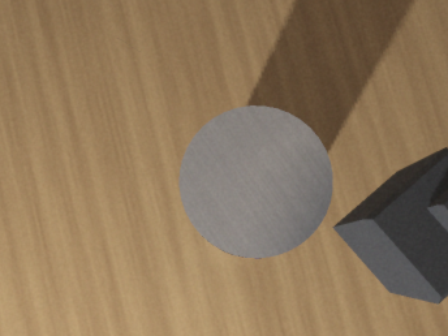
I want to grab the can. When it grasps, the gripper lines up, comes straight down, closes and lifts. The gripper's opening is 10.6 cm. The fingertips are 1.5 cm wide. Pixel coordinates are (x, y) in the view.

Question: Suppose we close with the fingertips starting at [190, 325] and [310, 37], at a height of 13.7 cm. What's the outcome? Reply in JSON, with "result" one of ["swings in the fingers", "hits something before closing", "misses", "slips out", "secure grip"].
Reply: {"result": "misses"}
